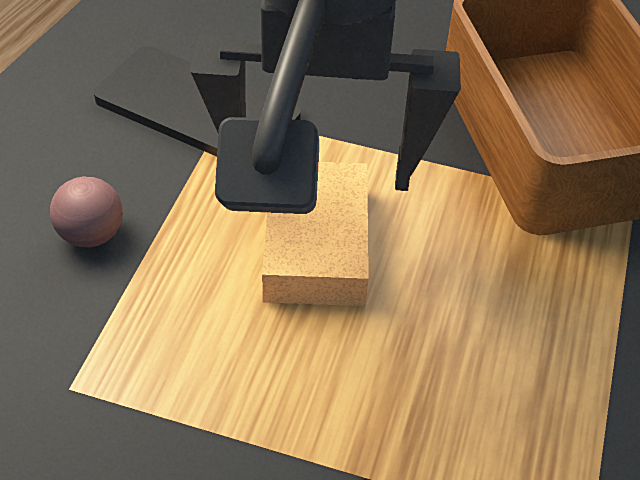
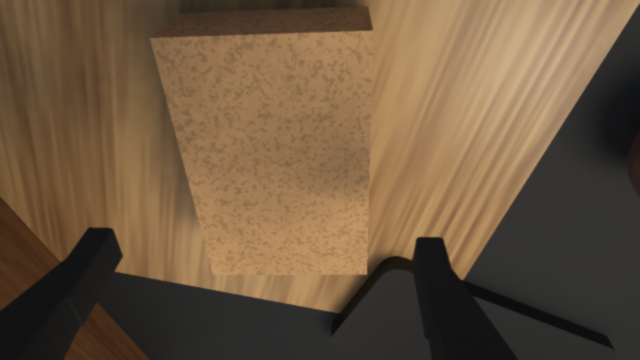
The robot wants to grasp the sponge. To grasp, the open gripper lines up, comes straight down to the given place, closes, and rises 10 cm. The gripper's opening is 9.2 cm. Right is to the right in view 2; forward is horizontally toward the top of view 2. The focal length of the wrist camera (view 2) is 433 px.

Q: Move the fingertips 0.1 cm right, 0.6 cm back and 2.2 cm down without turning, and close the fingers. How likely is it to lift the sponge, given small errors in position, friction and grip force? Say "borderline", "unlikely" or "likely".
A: unlikely
